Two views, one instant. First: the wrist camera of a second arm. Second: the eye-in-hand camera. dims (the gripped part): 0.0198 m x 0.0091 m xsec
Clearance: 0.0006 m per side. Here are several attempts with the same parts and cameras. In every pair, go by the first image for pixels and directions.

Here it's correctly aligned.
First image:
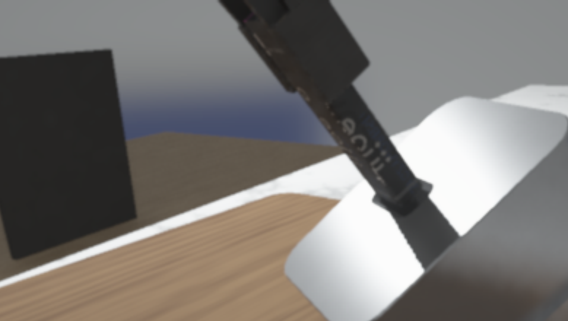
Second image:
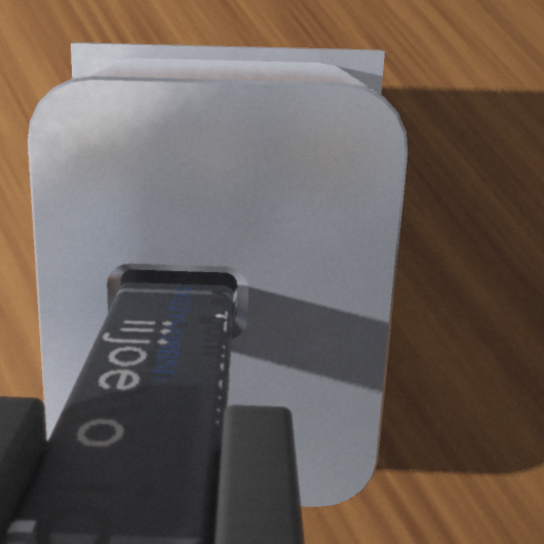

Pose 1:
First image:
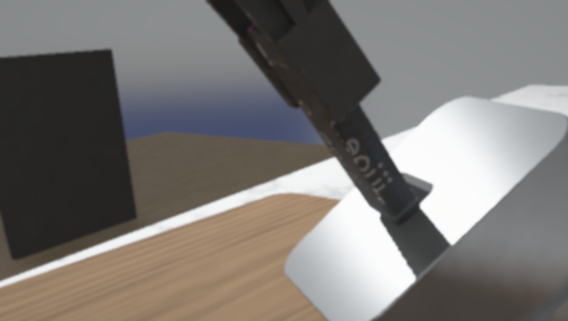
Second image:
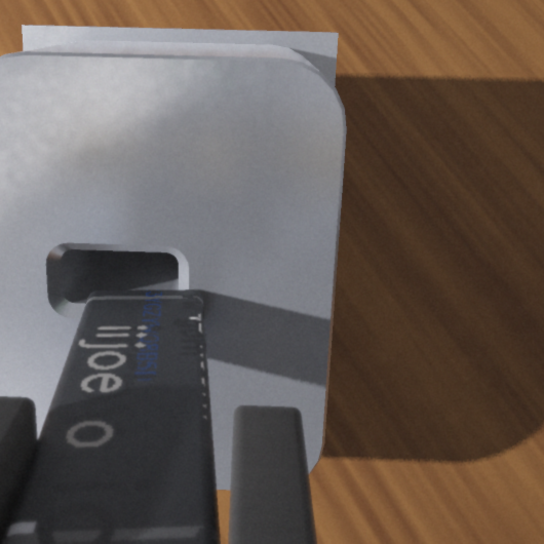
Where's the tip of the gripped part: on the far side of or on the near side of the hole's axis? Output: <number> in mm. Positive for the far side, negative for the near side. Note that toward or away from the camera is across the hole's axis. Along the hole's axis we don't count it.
-6
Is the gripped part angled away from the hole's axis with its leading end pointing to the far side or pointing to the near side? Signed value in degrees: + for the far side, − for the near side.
+5
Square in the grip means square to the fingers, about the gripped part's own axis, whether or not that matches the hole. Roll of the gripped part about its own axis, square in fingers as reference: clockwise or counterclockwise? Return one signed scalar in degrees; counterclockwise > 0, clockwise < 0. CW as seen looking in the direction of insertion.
0
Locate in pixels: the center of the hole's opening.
(401, 193)
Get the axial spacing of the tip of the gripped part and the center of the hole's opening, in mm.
2 mm

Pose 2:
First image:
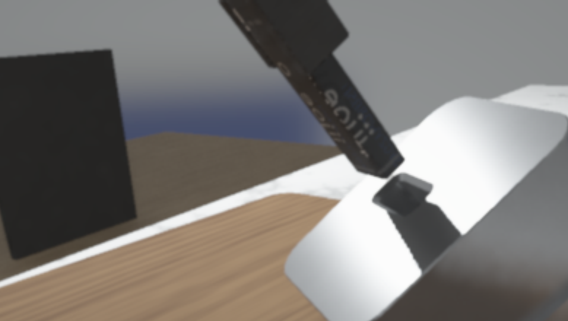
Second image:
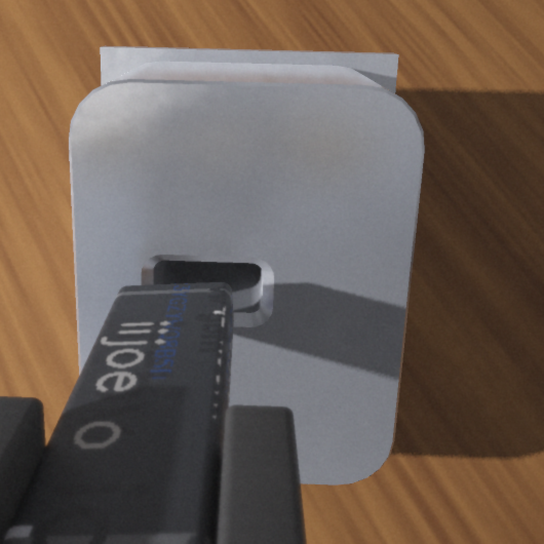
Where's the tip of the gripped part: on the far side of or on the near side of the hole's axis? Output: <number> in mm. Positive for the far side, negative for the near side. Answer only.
+5
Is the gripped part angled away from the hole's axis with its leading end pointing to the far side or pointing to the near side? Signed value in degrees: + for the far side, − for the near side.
0
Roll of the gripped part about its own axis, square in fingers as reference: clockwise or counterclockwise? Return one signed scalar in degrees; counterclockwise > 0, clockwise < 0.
+4
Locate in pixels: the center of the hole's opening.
(401, 193)
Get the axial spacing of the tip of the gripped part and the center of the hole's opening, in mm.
9 mm

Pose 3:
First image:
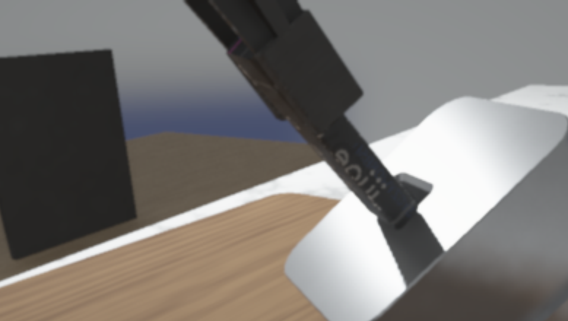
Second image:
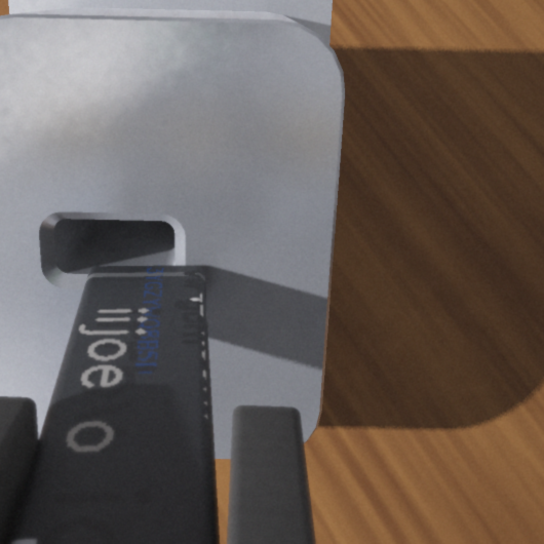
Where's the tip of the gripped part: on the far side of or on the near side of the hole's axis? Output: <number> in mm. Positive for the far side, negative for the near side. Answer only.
-7
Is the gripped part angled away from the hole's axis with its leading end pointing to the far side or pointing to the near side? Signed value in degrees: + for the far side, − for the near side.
+5
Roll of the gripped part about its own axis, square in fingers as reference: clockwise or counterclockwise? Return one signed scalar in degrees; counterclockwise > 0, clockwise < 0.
0
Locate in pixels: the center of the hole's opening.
(401, 193)
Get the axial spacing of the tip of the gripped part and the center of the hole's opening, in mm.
1 mm

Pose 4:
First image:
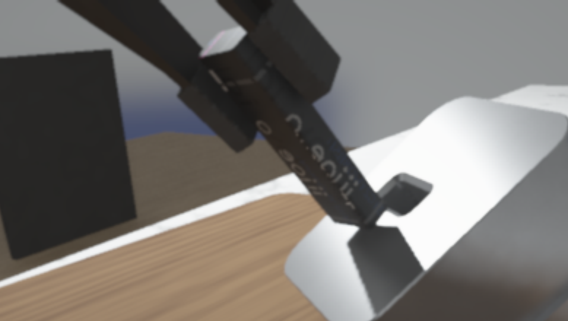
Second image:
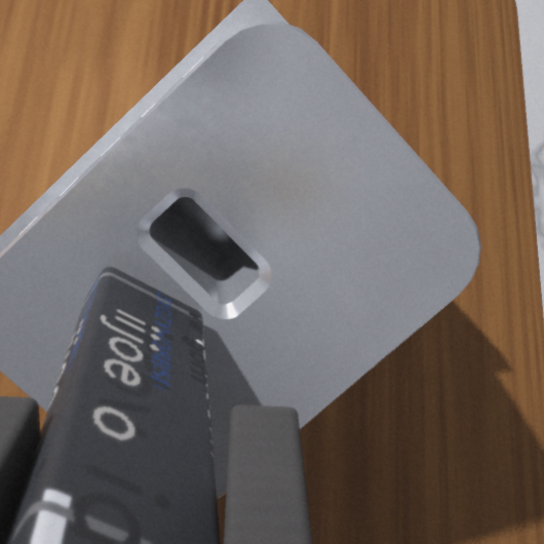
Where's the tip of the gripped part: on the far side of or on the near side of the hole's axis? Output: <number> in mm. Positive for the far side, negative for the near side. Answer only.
-2
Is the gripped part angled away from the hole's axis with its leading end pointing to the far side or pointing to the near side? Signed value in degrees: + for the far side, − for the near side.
+4
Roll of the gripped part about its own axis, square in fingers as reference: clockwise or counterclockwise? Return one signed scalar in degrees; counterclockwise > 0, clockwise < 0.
-30
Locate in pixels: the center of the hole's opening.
(401, 193)
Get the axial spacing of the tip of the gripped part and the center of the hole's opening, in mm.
4 mm

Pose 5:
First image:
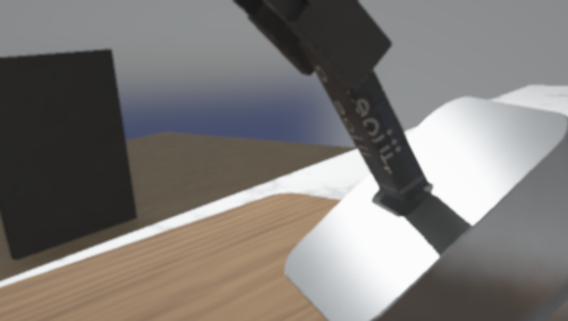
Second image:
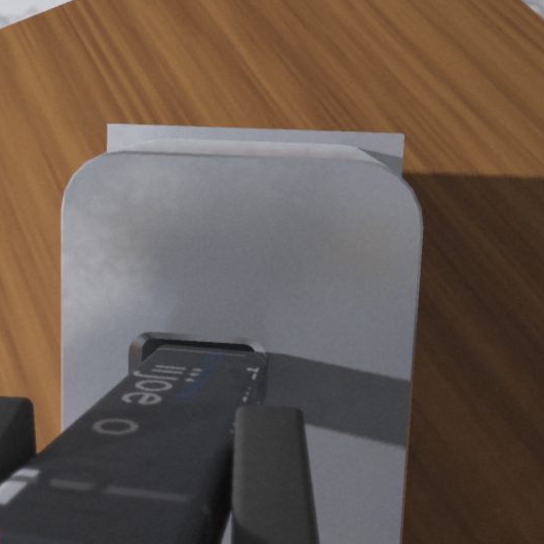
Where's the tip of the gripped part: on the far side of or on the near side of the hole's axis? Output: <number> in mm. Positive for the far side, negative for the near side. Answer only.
-3
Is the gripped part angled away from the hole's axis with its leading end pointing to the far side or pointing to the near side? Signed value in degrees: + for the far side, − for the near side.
-6
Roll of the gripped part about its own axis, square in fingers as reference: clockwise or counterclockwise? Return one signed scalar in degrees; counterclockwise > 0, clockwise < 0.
-1
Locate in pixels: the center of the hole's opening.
(401, 193)
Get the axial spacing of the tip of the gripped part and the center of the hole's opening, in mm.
3 mm
